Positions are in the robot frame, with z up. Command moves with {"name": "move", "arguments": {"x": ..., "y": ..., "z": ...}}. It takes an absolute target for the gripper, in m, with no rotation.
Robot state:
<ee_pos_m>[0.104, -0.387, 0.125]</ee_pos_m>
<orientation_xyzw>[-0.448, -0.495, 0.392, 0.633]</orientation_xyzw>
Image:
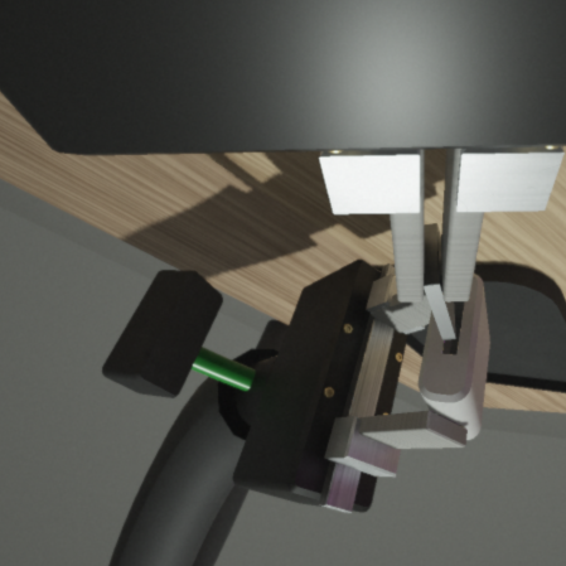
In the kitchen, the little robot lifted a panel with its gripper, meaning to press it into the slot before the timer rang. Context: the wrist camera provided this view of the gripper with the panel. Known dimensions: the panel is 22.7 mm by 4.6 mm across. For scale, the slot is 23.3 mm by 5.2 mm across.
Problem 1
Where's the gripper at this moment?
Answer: [0.104, -0.387, 0.125]
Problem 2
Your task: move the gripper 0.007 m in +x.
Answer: {"name": "move", "arguments": {"x": 0.111, "y": -0.387, "z": 0.125}}
